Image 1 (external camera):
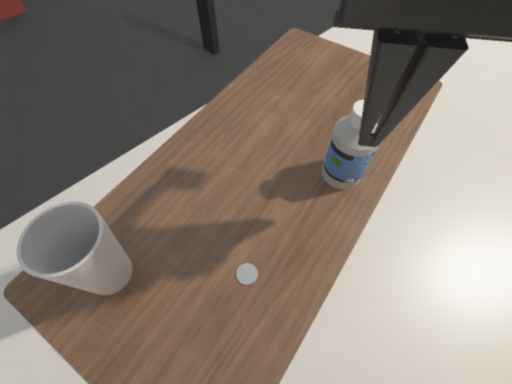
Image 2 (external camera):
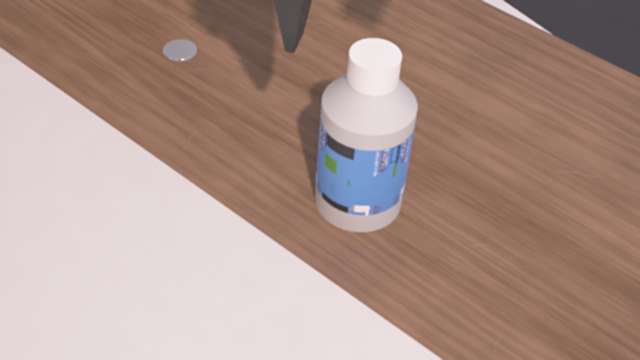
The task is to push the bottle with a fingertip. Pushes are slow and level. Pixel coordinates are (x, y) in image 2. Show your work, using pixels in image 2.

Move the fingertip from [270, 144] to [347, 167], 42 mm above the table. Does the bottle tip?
Center of mass: [364, 143]
The push is 42 mm up, and the edge of the base is 27 mm past the center of mass.
Tipping takes table friction over about 0.6, and most tables have less.
Answer: No
